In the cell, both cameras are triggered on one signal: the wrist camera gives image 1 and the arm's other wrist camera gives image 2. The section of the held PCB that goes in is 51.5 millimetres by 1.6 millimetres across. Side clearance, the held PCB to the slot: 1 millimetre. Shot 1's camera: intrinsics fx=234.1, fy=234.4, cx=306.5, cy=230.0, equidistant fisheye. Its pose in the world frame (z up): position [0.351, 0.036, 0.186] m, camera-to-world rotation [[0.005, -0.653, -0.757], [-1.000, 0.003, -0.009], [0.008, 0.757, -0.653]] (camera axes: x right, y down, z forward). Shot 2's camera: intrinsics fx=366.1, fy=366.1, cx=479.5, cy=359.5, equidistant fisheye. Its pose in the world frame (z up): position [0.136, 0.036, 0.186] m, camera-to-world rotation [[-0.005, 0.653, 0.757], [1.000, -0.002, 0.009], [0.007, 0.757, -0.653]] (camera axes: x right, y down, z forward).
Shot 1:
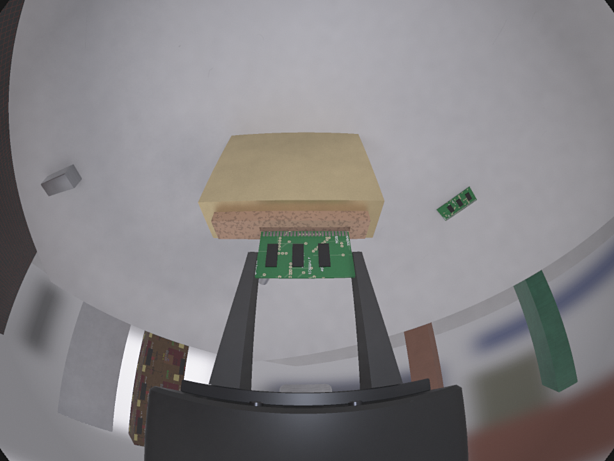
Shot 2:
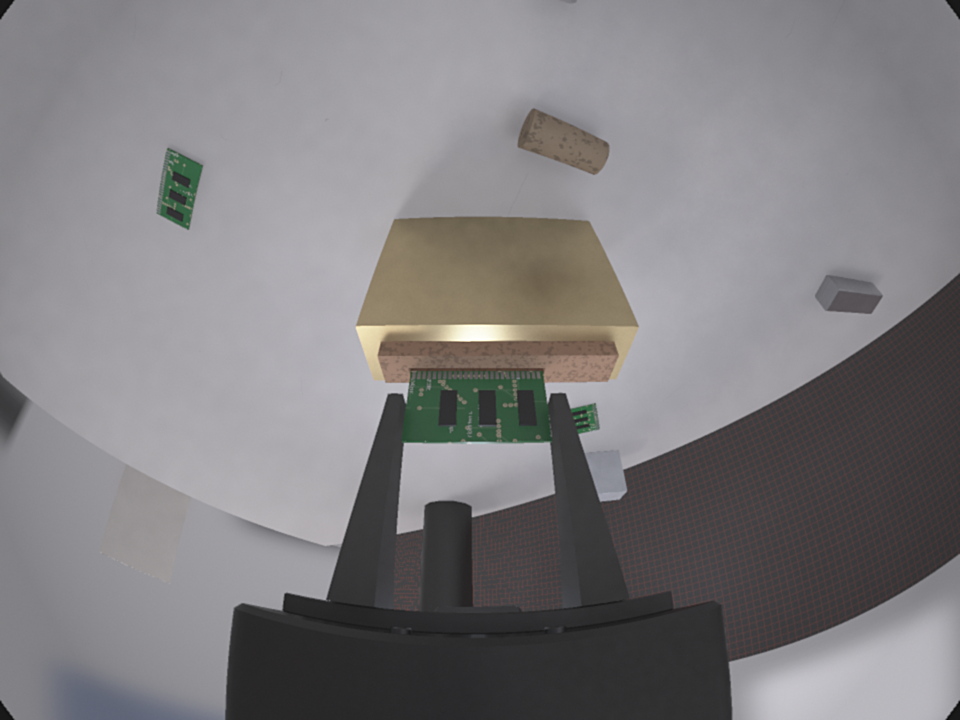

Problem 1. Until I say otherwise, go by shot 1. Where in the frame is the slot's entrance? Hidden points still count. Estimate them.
[304, 229]
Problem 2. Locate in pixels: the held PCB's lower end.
[304, 231]
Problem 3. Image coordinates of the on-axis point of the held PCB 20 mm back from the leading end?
[304, 260]
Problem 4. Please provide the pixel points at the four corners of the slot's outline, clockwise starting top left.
[259, 227], [350, 227], [349, 231], [260, 231]
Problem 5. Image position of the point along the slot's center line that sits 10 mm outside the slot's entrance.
[304, 242]
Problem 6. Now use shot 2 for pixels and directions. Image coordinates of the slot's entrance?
[476, 371]
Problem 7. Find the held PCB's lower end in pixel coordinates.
[476, 372]
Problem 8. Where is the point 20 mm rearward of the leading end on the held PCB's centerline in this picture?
[476, 415]
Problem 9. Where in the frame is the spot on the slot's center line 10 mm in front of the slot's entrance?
[477, 392]
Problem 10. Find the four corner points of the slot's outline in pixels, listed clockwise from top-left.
[408, 368], [545, 368], [543, 373], [410, 374]
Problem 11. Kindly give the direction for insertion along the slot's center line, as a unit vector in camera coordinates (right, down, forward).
[-0.01, -0.76, 0.65]
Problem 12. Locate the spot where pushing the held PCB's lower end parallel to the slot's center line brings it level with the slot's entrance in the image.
[476, 369]
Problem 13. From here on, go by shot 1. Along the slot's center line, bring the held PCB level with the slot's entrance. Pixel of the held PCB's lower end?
[304, 230]
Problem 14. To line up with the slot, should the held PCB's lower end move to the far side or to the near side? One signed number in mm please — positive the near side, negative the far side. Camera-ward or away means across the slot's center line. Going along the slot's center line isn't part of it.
1
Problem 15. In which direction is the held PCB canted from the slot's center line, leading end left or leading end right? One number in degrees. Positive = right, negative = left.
0
